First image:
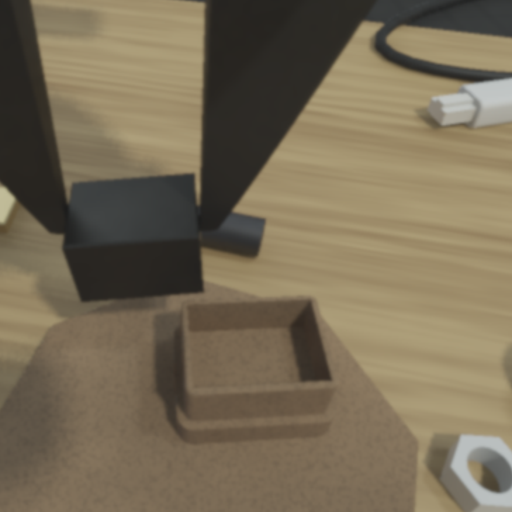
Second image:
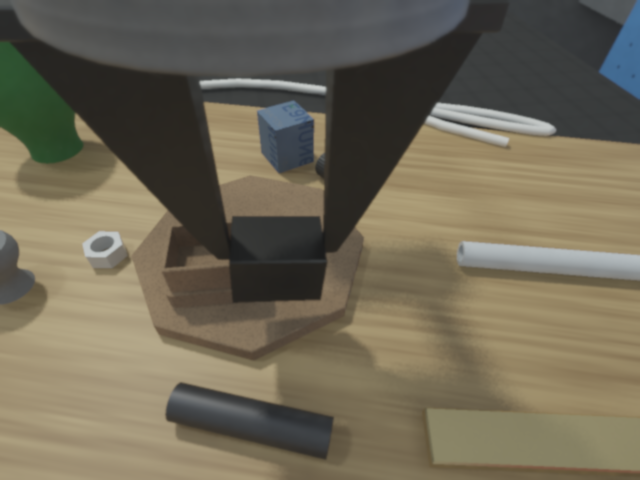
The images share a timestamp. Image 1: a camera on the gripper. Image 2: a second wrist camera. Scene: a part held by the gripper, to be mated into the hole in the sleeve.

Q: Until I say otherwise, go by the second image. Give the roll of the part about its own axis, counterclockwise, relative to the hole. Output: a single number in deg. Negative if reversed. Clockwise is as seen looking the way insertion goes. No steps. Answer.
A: -1.0
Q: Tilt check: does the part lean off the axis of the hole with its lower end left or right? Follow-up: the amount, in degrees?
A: 4.9° left
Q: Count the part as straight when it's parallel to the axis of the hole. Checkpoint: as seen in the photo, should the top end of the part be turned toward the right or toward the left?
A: left
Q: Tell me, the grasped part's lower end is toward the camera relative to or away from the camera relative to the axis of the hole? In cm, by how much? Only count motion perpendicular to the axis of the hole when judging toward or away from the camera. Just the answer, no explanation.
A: 2.6 cm toward
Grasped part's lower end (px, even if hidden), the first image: (143, 265)
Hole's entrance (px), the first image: (255, 340)
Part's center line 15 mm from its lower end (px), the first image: (135, 226)
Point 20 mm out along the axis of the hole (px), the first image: (265, 289)
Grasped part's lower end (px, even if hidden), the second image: (276, 278)
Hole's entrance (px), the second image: (208, 243)
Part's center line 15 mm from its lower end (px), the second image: (277, 250)
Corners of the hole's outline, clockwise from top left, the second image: (171, 226), (247, 221), (247, 261), (164, 268)
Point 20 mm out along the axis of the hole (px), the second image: (198, 206)
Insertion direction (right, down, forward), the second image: [-0.02, 0.68, 0.73]
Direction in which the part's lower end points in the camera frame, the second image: [-0.10, 0.69, 0.71]
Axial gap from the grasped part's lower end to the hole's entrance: 0.2 cm
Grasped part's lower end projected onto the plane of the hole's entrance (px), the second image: (276, 282)
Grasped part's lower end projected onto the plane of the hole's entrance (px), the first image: (144, 270)
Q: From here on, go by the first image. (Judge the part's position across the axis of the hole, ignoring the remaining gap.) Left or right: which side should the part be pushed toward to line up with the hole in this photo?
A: right
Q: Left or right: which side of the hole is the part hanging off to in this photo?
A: left
